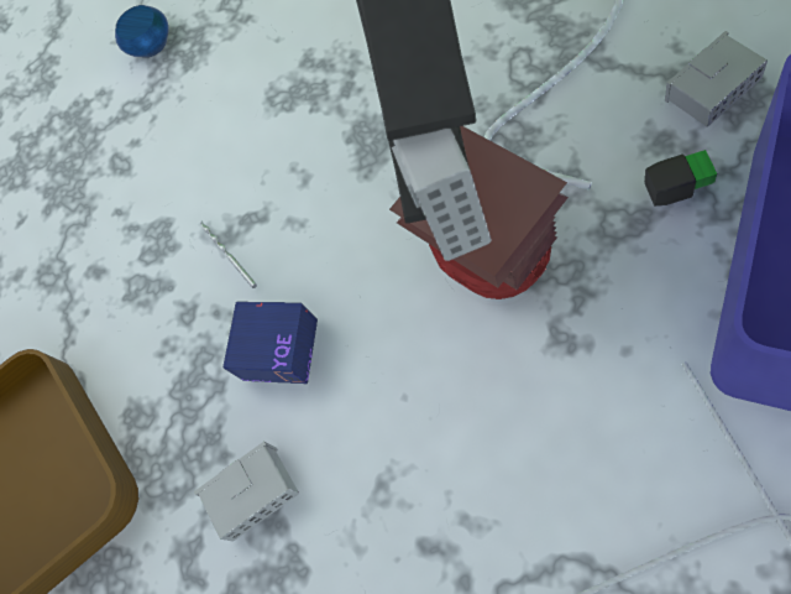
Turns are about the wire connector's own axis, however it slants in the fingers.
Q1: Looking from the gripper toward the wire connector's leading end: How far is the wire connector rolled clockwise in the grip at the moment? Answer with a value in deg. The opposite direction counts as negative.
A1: +7
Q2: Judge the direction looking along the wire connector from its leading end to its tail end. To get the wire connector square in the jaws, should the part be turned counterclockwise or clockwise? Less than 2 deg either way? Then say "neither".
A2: Clockwise
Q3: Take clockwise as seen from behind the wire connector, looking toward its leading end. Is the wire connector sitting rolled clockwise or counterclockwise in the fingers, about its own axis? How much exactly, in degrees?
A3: 7 deg clockwise
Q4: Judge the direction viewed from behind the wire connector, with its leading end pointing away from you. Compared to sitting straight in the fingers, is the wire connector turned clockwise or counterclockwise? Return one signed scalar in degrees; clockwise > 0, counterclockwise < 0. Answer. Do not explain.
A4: +7
